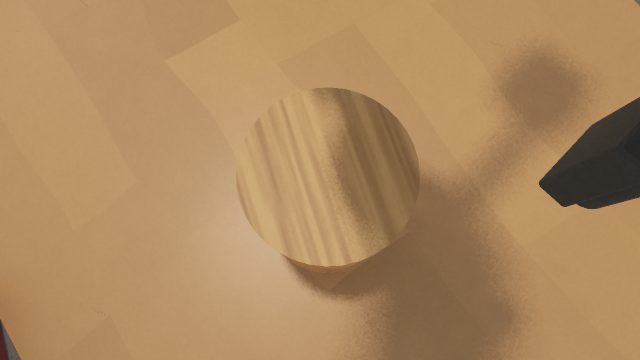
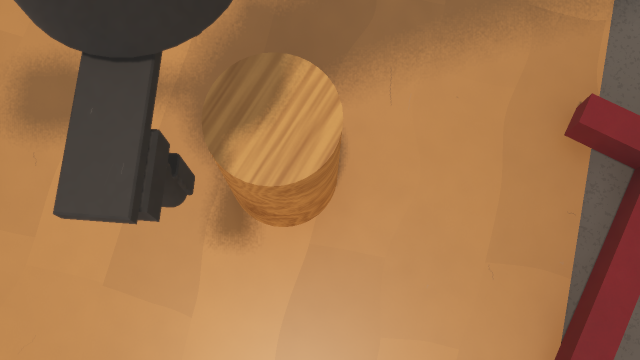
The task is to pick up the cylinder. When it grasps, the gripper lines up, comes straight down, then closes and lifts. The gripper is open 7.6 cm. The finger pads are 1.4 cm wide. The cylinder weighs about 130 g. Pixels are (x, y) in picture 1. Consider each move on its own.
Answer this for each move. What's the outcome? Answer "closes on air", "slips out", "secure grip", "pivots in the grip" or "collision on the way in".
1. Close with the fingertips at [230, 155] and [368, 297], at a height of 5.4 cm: secure grip
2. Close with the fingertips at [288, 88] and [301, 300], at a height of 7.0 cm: secure grip
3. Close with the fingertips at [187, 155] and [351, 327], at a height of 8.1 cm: slips out
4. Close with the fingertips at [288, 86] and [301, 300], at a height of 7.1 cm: secure grip
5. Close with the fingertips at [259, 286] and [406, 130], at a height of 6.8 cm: secure grip
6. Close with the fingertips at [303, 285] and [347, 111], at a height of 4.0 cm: secure grip
